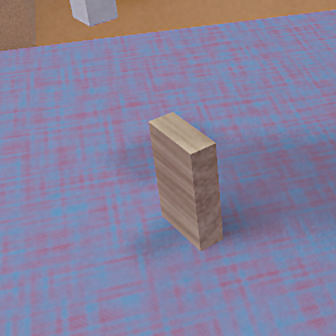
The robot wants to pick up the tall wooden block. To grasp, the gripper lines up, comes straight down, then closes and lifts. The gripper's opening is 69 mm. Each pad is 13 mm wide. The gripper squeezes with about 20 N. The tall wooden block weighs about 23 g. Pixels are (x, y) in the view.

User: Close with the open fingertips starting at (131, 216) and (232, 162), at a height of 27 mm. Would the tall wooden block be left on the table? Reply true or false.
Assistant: false
